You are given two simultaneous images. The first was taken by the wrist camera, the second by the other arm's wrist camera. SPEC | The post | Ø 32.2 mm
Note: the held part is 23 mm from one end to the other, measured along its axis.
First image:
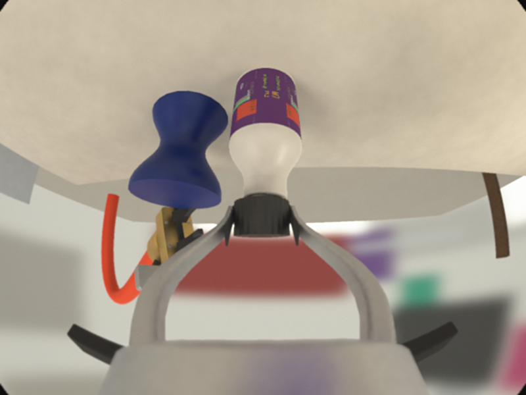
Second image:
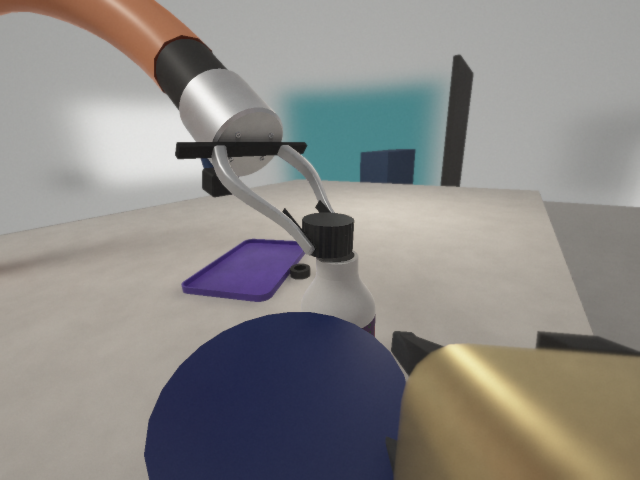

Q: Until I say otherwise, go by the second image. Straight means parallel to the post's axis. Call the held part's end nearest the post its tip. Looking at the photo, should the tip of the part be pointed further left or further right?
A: It should be pointed further right.
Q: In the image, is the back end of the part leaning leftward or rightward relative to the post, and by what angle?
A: Rightward, 2.7°
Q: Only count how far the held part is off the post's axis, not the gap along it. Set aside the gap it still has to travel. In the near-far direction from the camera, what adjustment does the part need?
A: Move it nearer the camera.
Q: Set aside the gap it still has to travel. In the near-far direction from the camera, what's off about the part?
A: It's too far from the camera.
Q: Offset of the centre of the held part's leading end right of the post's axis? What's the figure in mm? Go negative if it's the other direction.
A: -7.1
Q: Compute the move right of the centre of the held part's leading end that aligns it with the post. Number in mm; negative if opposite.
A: 7.1
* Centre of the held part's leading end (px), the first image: x=261, y=202
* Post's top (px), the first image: x=265, y=199
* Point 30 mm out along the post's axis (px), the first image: x=264, y=240
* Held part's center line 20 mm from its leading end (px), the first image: x=261, y=231
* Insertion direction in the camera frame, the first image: [0.01, -0.96, 0.30]
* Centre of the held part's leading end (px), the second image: x=327, y=248
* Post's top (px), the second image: x=336, y=254
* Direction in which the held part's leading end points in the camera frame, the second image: [-0.01, 0.95, 0.32]
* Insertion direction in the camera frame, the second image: [0.04, 0.95, 0.30]
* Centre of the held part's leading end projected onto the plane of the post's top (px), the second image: x=327, y=253
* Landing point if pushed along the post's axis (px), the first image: x=261, y=196
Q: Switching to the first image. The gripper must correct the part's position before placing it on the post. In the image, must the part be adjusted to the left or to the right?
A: To the right
